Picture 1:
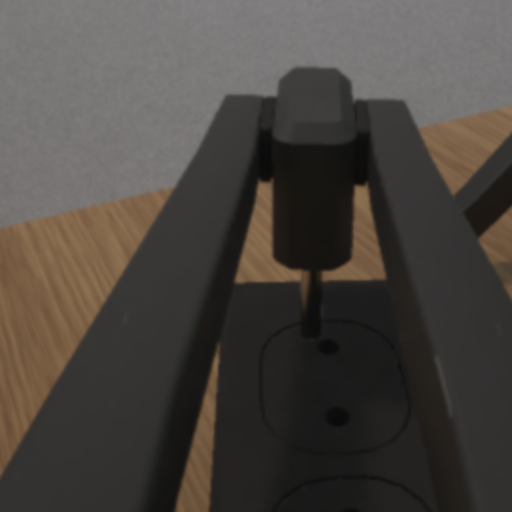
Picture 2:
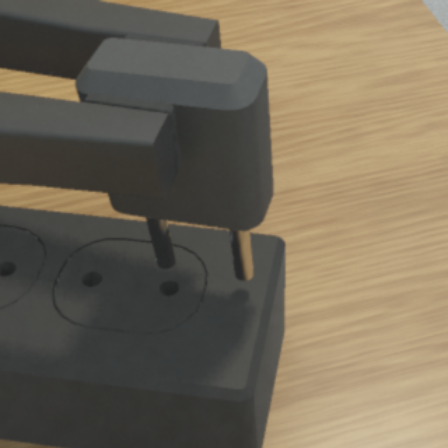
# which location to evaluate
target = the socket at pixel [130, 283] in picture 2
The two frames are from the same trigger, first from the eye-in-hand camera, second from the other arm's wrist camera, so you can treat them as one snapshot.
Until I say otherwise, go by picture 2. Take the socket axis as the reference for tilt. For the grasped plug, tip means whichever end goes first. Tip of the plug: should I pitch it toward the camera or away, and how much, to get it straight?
Away, 2°
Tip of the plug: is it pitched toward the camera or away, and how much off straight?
Toward, 2°
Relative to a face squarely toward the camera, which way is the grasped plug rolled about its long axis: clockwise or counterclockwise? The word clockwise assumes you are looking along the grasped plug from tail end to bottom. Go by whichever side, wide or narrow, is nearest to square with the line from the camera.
clockwise
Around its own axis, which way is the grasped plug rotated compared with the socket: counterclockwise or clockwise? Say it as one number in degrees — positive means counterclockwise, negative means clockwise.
-5
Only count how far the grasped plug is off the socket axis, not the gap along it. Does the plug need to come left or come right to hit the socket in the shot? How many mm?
Left, 17.9 mm
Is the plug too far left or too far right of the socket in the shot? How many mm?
Right, 17.9 mm
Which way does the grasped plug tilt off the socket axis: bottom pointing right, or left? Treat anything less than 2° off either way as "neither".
neither
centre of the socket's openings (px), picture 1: x=332, y=379
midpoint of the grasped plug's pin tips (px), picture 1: x=311, y=303
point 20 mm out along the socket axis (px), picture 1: x=336, y=292
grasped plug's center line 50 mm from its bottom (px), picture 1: x=314, y=96
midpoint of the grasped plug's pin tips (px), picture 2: x=205, y=269
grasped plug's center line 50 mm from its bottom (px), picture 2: x=169, y=64
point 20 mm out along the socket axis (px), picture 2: x=113, y=220
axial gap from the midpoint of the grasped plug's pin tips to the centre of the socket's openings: 4.4 mm
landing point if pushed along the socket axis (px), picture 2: x=207, y=282
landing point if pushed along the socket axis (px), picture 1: x=310, y=320
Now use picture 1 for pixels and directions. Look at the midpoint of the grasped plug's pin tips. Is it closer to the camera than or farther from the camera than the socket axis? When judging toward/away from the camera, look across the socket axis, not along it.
farther
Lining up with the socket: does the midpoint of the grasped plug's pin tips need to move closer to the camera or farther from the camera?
closer
